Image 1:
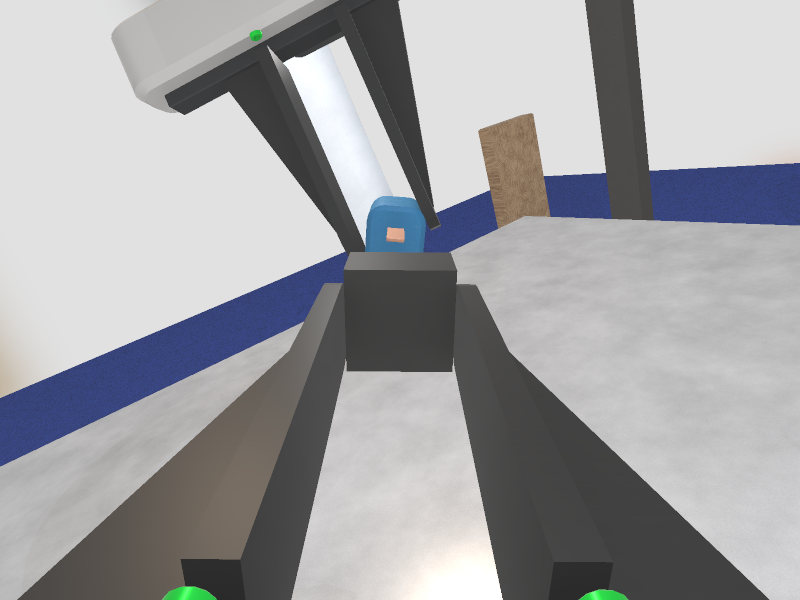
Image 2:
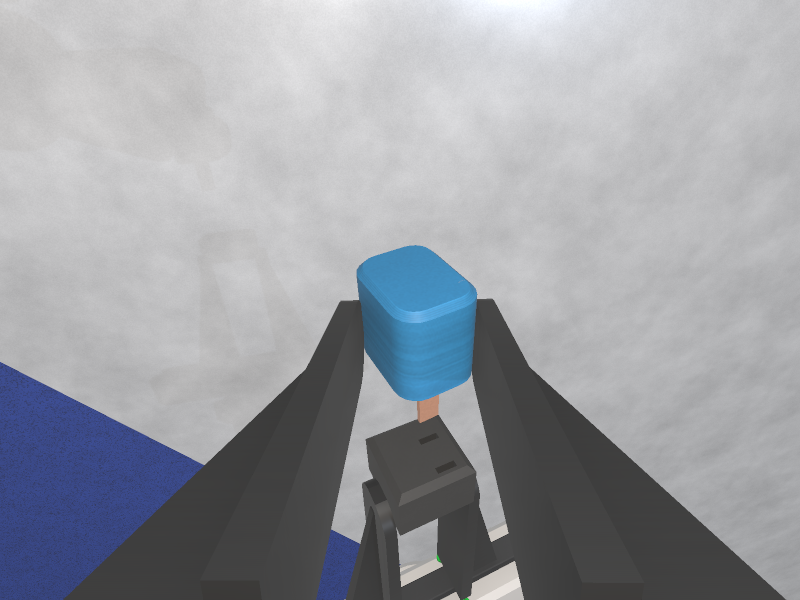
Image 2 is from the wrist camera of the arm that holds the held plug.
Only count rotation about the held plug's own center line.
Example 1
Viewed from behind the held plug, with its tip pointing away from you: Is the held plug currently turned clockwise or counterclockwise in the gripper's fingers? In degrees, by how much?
29° counterclockwise
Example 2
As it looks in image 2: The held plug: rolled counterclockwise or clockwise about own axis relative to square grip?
counterclockwise
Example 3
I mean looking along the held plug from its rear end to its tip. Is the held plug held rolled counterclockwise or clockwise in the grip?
counterclockwise
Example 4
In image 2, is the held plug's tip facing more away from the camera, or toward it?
away
